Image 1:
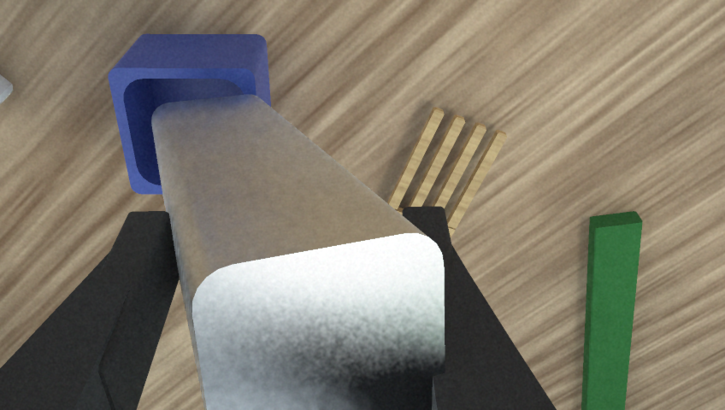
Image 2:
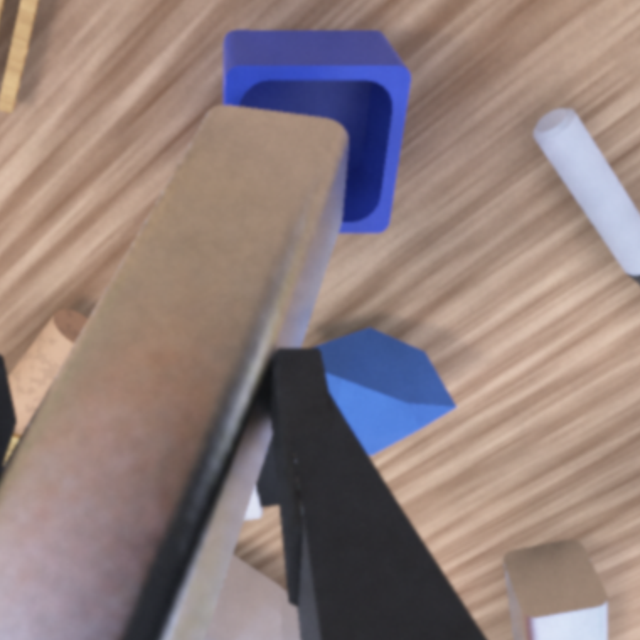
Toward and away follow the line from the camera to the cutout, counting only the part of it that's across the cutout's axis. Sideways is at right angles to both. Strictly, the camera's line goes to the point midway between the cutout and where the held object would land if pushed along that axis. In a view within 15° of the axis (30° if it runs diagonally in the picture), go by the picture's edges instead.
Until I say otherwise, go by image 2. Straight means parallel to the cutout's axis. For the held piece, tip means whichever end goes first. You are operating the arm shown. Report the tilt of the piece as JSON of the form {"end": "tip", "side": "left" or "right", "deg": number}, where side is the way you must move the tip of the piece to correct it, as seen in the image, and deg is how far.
{"end": "tip", "side": "left", "deg": 21}
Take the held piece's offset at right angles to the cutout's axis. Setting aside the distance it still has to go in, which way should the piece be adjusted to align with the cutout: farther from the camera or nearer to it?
Farther
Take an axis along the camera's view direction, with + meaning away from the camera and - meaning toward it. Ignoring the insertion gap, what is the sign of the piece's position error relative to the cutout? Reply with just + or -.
-
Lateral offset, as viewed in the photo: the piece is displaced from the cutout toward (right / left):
Left
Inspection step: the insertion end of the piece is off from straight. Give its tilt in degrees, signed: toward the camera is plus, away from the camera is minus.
9°
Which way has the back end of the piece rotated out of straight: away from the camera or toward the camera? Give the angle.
Away from the camera, 9°
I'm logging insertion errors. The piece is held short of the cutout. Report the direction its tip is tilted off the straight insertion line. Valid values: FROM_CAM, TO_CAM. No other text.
TO_CAM
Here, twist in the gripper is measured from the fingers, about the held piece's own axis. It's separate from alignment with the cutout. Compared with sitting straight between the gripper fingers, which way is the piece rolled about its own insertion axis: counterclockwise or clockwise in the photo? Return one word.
counterclockwise
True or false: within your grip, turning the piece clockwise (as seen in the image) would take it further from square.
False
